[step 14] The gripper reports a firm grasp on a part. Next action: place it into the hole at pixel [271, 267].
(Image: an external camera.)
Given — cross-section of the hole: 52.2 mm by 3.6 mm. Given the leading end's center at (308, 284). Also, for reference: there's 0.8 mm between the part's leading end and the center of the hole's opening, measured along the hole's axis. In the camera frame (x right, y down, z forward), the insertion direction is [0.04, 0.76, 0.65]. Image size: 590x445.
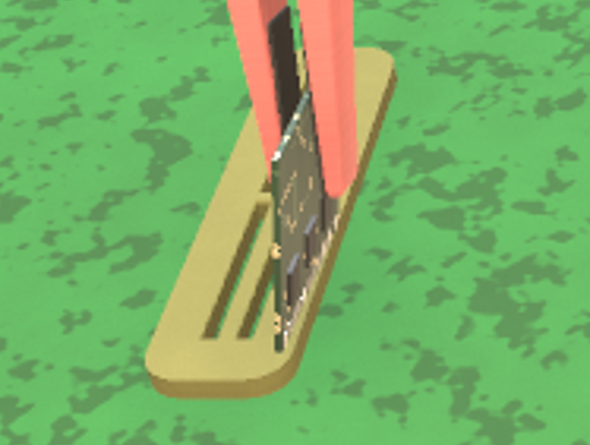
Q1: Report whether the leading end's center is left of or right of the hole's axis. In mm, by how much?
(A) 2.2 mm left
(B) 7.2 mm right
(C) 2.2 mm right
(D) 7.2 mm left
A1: B
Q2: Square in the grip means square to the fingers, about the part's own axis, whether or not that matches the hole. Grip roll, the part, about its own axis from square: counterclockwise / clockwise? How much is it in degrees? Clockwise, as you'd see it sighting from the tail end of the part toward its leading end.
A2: clockwise, 3 deg
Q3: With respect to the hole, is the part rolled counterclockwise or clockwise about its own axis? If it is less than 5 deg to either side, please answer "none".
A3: none
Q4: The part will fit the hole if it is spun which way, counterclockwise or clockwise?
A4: counterclockwise
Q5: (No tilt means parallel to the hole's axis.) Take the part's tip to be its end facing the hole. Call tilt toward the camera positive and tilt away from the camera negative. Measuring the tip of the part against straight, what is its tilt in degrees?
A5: -4°
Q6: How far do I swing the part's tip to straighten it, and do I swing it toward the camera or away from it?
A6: 4°, toward the camera
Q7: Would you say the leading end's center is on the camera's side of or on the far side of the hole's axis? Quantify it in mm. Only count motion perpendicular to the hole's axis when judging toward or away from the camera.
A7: camera's side, 11.0 mm
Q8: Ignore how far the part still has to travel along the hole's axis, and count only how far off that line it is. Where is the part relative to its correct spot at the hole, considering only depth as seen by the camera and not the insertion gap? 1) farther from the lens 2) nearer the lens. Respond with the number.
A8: 2
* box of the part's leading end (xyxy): [275, 221, 338, 352]
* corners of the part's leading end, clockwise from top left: (332, 221), (338, 222), (282, 352), (275, 351)
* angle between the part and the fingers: 19 deg
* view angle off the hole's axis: 55 deg
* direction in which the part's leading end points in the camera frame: [-0.15, 0.74, 0.65]
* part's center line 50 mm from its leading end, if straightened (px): (263, 100)
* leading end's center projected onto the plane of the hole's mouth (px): (309, 287)
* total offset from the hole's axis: 13.2 mm
